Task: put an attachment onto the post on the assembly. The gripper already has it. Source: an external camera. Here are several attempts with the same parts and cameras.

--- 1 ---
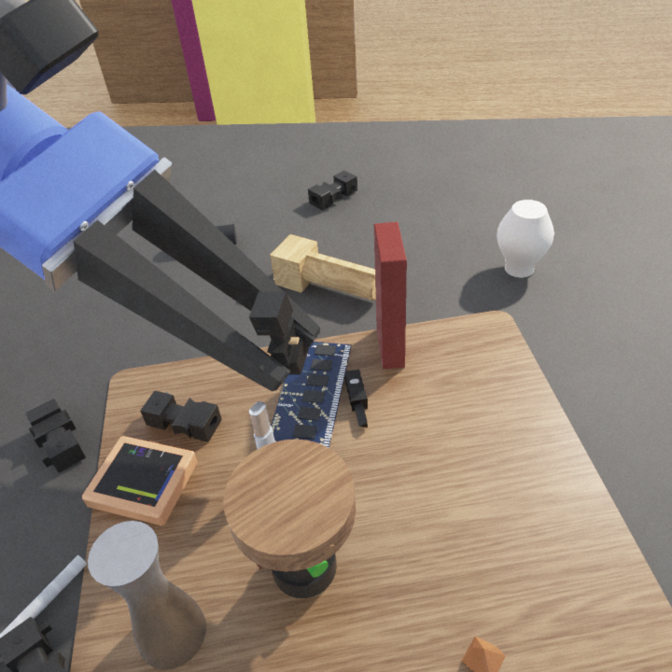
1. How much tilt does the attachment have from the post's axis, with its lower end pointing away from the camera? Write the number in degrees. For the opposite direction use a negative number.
+2
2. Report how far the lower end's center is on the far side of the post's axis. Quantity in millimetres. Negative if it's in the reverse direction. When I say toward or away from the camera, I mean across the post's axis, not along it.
+25.3
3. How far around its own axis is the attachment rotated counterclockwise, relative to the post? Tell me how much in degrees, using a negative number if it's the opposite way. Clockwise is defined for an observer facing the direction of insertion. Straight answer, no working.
+20
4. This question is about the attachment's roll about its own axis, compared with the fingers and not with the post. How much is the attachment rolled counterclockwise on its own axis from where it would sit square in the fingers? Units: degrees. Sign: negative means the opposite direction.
+20

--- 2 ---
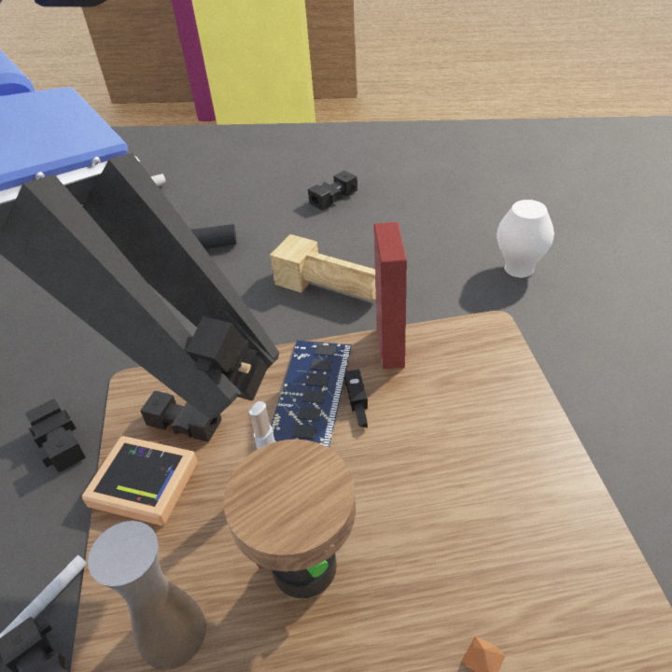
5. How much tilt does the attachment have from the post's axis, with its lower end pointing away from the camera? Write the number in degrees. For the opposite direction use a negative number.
+14
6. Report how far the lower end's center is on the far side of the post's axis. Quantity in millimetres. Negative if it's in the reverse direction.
-3.0
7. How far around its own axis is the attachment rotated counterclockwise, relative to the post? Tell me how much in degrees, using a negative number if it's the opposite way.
+9
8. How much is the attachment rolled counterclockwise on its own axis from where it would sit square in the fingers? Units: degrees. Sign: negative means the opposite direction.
-2

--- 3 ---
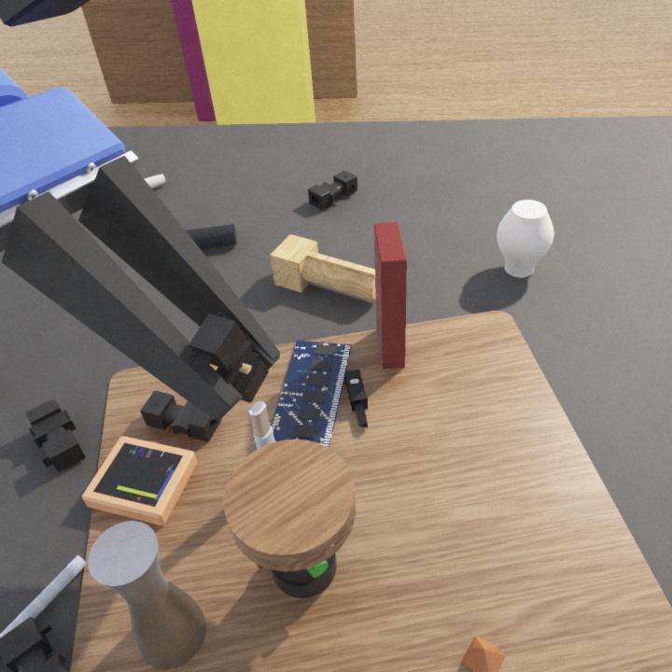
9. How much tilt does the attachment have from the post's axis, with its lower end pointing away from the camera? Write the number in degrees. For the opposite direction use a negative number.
+9
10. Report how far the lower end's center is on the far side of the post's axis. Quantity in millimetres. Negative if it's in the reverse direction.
-0.4
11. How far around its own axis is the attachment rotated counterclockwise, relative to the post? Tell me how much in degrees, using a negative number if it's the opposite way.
+5
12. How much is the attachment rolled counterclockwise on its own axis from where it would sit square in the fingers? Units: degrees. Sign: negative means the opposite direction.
-1

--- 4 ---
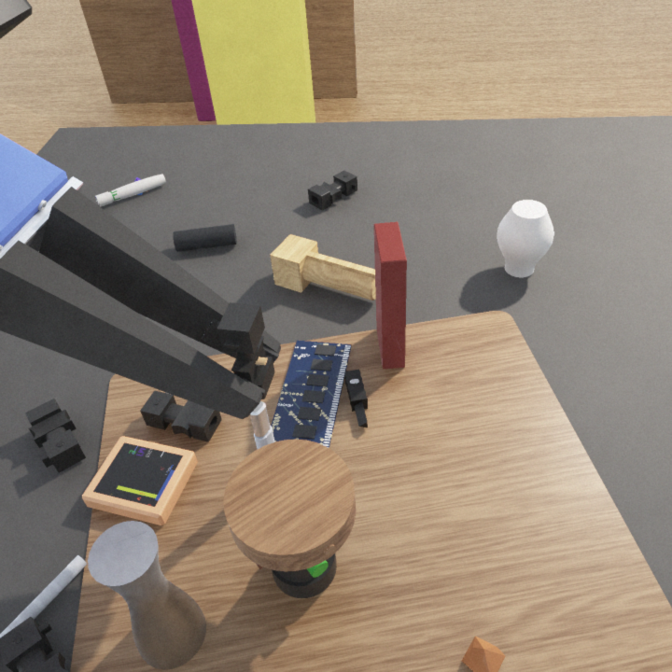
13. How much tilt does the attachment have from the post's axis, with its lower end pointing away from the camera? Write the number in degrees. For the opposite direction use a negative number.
0
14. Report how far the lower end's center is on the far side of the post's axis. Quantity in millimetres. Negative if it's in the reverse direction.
-1.1
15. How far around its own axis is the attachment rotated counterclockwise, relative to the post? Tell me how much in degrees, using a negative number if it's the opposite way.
+20
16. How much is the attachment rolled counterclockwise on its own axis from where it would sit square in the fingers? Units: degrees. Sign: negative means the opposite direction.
0

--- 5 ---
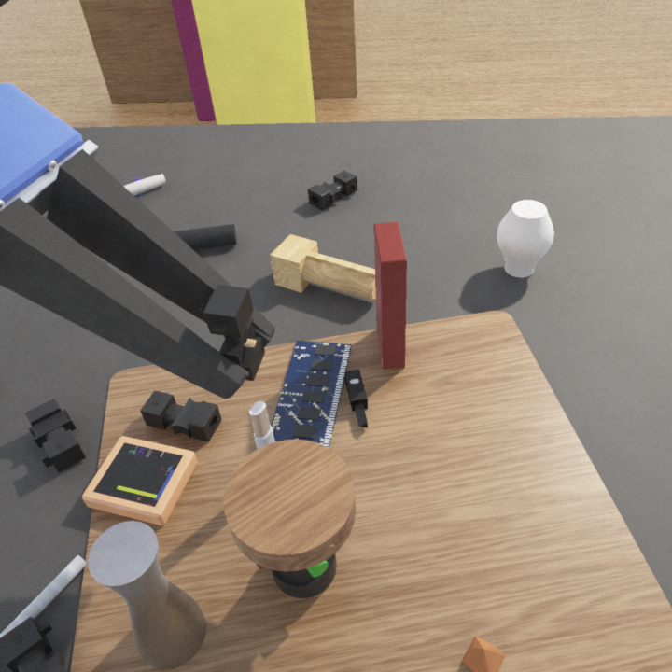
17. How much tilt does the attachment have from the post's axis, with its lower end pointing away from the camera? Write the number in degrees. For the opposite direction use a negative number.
+5
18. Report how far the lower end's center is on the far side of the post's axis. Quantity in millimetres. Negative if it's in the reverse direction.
+4.9
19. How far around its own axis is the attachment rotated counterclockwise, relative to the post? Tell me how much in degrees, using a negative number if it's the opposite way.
+18
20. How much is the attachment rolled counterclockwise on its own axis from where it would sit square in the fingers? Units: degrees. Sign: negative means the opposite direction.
+7
